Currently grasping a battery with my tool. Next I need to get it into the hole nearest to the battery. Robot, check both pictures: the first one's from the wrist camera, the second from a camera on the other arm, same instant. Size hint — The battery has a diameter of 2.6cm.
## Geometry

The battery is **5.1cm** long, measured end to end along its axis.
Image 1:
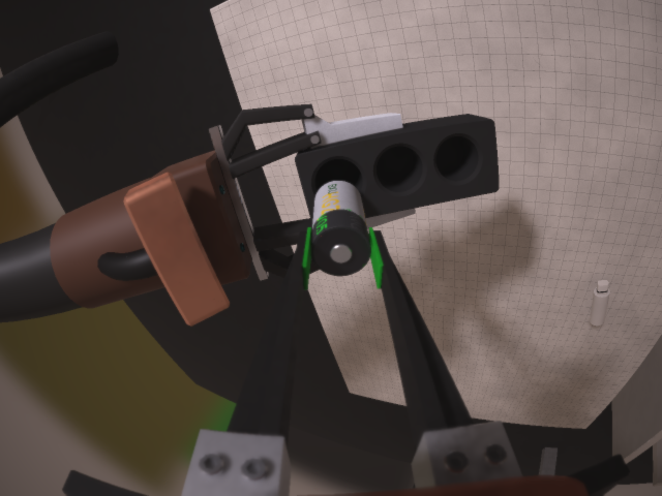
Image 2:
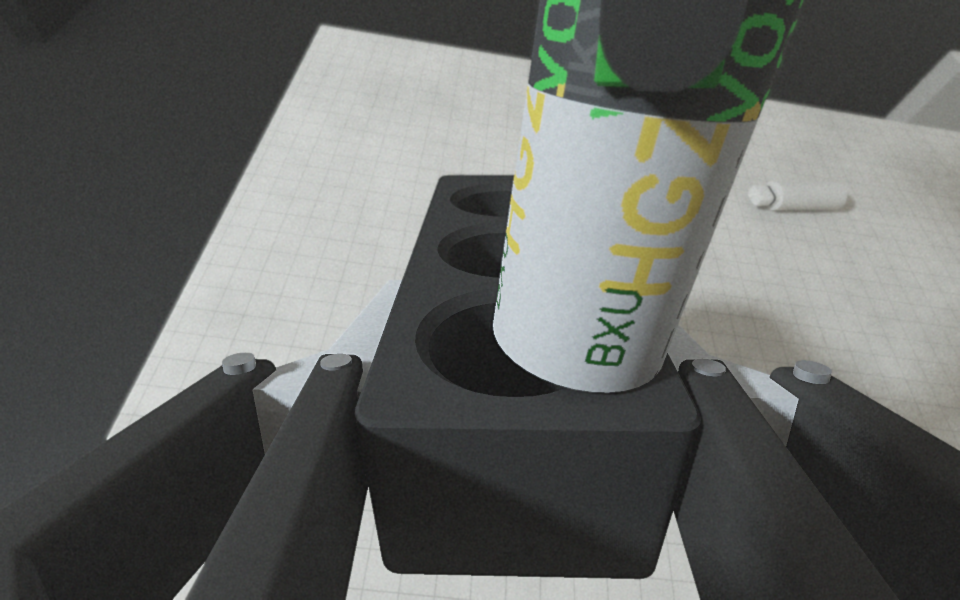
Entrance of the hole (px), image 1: [339, 183]
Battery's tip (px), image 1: [338, 201]
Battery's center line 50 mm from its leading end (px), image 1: [341, 252]
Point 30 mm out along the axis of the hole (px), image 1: [340, 200]
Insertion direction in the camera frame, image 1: [0.00, -0.45, 0.89]
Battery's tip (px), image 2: [576, 335]
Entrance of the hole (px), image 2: [510, 333]
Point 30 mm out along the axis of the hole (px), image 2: [515, 141]
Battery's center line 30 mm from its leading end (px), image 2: [627, 136]
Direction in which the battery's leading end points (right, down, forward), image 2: [-0.10, 0.85, 0.52]
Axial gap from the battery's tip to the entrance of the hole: 1 mm
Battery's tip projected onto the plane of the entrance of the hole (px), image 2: [575, 343]
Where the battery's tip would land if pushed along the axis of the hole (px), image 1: [338, 201]
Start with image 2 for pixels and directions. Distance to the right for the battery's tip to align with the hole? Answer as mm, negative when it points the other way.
-10
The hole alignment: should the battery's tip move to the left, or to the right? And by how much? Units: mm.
Left, 10 mm
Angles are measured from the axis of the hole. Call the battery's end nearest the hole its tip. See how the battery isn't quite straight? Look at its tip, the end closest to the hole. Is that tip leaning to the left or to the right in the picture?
Left
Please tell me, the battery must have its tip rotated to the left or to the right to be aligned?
To the right.
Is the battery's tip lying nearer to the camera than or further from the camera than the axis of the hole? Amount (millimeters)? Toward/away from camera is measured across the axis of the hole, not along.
Nearer, 2 mm
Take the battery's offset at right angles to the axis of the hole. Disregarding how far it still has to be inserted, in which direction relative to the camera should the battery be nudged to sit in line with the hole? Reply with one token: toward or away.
away
